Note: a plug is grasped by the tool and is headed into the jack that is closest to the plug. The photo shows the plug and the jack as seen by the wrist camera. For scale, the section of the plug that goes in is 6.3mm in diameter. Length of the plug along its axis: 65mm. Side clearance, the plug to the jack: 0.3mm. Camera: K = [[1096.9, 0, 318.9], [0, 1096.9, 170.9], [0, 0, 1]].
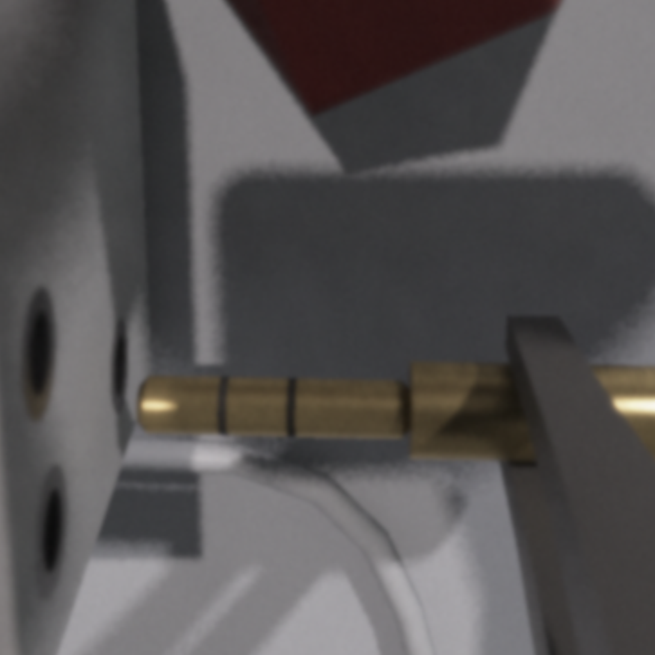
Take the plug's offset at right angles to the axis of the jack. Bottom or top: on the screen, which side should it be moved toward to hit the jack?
top
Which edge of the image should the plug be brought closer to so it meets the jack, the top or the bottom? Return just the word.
top
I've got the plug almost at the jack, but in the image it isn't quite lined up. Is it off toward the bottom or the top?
bottom
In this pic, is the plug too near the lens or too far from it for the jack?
Too near
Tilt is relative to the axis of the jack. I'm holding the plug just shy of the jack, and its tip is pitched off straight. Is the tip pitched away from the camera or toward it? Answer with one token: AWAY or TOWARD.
AWAY
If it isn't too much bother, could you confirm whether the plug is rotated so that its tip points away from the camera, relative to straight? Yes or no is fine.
Yes
